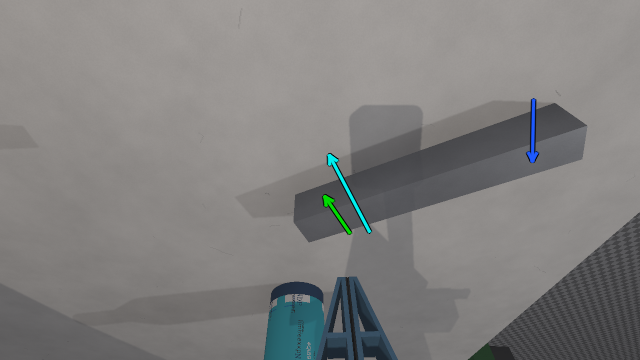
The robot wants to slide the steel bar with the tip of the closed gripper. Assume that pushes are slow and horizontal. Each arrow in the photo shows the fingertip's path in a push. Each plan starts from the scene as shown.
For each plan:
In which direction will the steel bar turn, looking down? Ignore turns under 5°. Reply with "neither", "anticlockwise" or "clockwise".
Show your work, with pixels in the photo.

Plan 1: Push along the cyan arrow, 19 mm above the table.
Center of mass: (420, 179)
Path: (369, 231) to (329, 155)
Looking along the push, its line passes 52 mm left of the center of mass.
Pushing on the left turns it clockwise.
Answer: clockwise

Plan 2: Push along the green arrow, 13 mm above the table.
Center of mass: (420, 179)
Path: (349, 232) to (324, 196)
Looking along the push, its line passes 72 mm left of the center of mass.
Pushing on the left turns it clockwise.
Answer: clockwise
